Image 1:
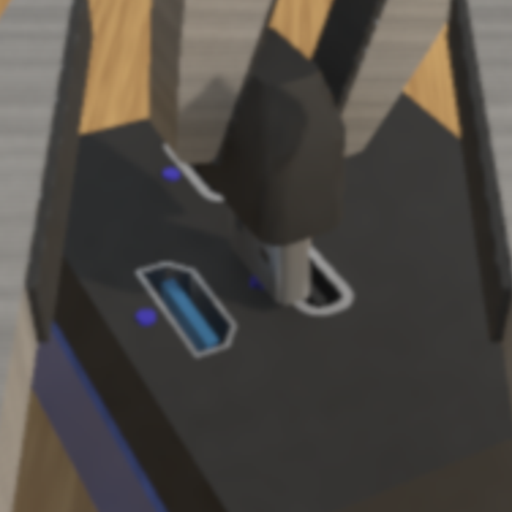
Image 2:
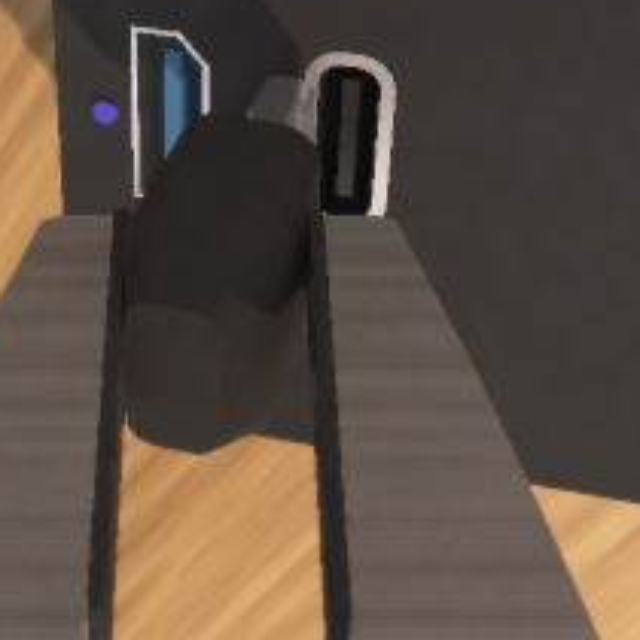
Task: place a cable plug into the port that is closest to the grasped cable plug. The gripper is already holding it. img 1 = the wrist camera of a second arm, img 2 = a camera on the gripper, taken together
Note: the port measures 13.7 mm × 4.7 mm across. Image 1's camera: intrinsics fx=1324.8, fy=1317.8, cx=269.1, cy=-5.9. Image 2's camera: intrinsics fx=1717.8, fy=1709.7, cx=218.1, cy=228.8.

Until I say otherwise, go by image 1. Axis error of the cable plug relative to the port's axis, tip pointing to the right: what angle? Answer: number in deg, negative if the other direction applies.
2
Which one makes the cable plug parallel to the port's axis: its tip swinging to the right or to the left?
Left
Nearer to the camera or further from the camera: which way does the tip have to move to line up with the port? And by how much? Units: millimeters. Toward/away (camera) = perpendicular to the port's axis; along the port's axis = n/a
2.3 mm further
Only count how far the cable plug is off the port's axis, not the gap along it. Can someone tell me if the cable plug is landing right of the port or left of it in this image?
It's landing left of it.
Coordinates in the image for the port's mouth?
(299, 270)
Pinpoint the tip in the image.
(268, 268)
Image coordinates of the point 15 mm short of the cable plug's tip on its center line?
(268, 156)
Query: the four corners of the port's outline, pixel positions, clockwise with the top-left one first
(252, 242), (287, 231), (348, 300), (312, 312)
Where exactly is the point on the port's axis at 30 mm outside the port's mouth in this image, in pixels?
(314, 37)
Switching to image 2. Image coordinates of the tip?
(286, 150)
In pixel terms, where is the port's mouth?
(345, 144)
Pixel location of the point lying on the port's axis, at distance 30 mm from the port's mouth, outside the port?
(255, 401)
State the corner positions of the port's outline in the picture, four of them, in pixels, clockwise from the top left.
(319, 61), (382, 70), (370, 222), (311, 213)
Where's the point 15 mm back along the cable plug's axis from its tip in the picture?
(230, 265)
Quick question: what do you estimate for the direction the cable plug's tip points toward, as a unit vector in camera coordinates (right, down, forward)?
[0.29, -0.56, 0.78]
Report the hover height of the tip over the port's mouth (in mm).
1.8
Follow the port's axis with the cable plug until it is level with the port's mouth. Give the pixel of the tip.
(291, 138)
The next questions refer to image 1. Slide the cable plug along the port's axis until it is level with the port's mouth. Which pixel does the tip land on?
(267, 281)
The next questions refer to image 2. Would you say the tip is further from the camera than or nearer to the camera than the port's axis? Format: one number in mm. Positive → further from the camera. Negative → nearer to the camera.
1.2
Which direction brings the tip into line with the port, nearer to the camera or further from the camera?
Nearer
